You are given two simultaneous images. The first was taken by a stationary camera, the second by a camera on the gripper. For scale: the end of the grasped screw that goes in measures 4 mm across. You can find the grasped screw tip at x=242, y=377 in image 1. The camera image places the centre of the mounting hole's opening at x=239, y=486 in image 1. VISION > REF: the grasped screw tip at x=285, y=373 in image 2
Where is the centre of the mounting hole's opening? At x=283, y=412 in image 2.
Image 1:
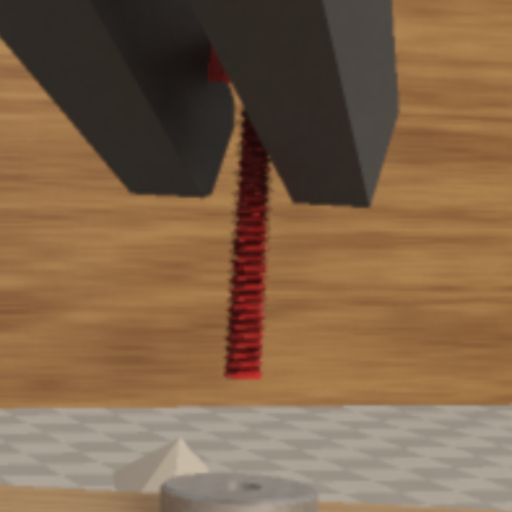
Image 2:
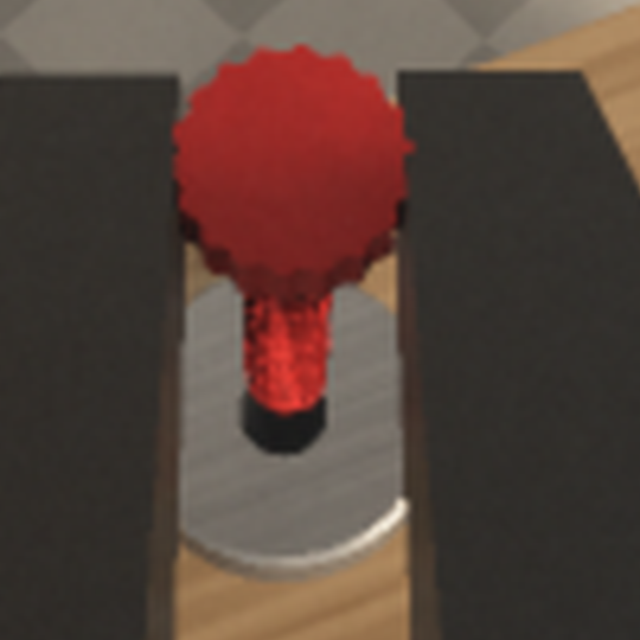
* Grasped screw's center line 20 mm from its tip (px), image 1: x=254, y=164
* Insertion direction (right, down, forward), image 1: [-0.05, 0.96, 0.27]
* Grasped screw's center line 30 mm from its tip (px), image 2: x=292, y=168
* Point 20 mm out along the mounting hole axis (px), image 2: x=286, y=297
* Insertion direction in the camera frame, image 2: [0.02, 0.37, 0.93]
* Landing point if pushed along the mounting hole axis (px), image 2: x=283, y=431
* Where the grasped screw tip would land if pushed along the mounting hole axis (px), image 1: x=236, y=487

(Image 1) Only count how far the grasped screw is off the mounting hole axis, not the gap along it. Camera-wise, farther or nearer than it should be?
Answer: Nearer

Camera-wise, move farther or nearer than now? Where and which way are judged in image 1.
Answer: Farther

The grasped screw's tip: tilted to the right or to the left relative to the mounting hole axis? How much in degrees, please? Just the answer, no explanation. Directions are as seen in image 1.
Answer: 0 deg
